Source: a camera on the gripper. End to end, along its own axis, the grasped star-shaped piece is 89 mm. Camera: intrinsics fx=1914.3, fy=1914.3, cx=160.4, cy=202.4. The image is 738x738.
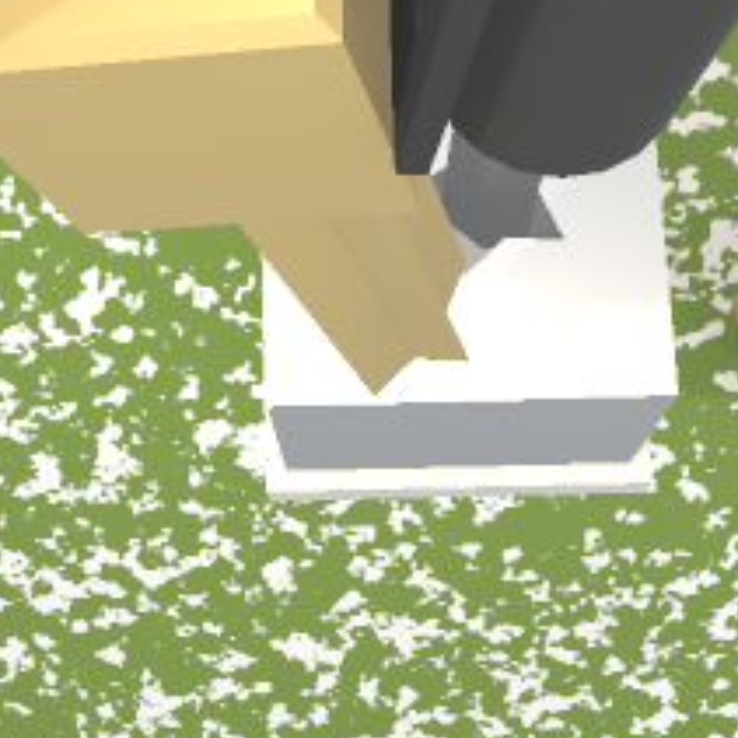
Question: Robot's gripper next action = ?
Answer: Swing the grasped star-shaped piece's tail end 8° right, pivoting on its leading end. Shift the grasped star-shaped piece 10.1 mm right and 20.1 mm up in the image. Then slide it straight in.
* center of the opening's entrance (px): (487, 192)
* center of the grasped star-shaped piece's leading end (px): (398, 315)
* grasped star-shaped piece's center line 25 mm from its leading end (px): (352, 238)
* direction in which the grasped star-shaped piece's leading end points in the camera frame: [0.25, 0.28, 0.93]
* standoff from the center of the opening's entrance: 29.4 mm
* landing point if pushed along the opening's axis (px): (396, 385)
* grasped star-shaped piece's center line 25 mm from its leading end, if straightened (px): (400, 234)
